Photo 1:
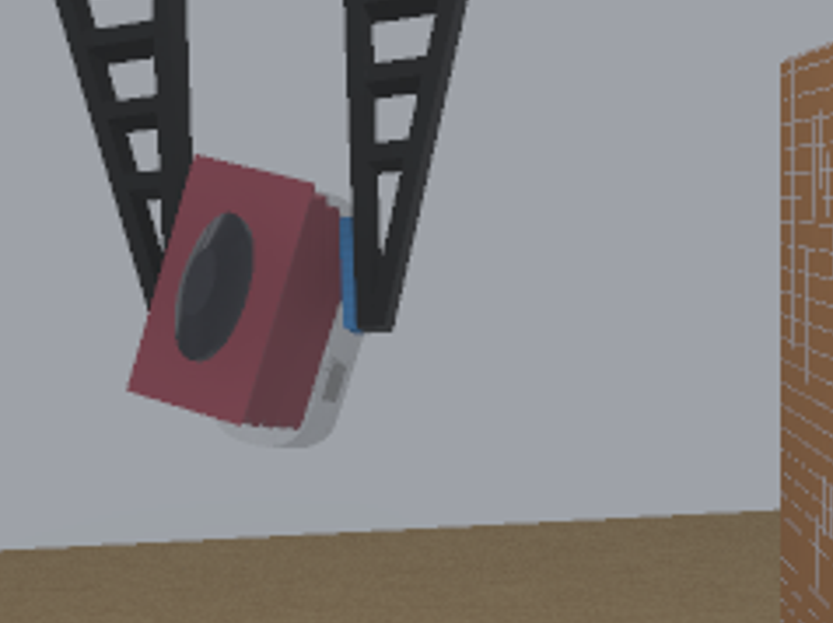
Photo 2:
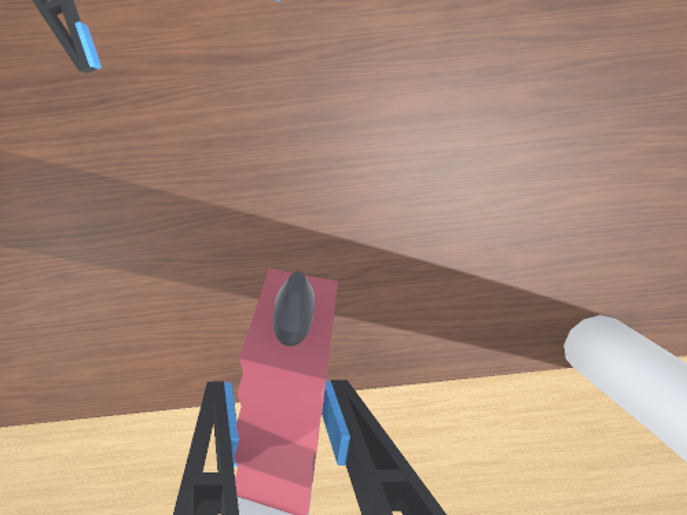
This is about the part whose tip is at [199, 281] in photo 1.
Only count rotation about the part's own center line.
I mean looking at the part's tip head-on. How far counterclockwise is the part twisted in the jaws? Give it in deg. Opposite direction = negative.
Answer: -20
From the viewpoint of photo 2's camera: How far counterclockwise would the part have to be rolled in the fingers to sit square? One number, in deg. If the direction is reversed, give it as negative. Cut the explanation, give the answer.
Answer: +20
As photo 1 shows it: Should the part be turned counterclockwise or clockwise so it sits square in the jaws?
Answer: Counterclockwise
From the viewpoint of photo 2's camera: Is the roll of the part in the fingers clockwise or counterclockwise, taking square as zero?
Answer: Clockwise
